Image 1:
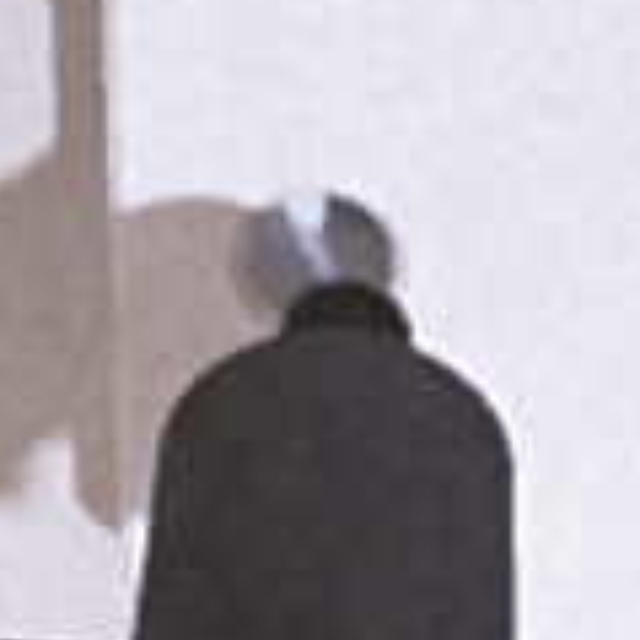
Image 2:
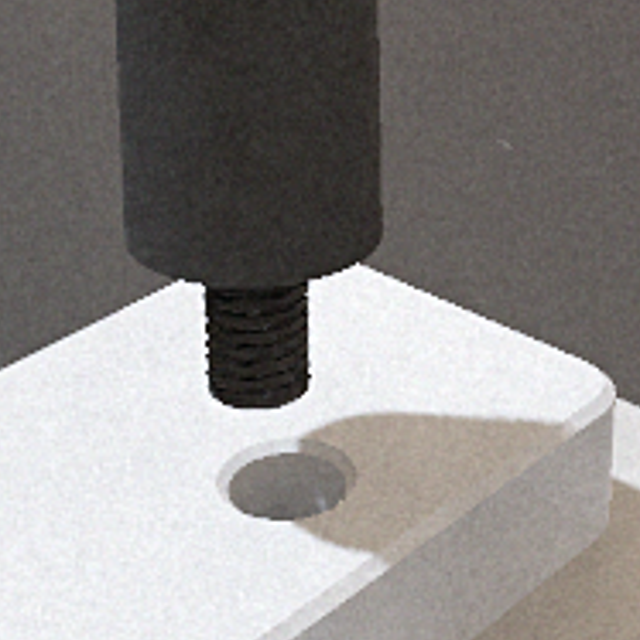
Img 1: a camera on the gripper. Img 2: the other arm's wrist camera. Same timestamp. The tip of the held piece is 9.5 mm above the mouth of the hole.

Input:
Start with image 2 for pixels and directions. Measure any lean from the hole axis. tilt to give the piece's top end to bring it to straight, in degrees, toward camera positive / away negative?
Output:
+4°
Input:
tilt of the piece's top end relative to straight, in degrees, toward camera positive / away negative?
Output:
-4°
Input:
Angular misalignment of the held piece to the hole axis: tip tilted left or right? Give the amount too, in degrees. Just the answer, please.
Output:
left, 1 deg
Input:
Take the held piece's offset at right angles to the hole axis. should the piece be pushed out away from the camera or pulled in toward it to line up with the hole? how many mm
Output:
pulled in toward the camera, 2 mm
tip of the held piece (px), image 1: (347,333)
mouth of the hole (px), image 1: (319,268)
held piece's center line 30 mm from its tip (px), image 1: (327,624)
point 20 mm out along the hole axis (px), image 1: (294,417)
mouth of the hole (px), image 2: (286,477)
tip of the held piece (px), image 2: (259,387)
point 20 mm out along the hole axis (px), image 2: (278,300)
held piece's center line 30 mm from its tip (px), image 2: (250,91)
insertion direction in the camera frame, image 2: [-0.02, 0.89, 0.46]
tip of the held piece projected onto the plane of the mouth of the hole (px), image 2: (263,469)
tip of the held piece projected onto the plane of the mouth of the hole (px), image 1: (356,266)
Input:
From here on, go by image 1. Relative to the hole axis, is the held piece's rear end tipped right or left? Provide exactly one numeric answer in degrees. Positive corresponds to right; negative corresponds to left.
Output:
2
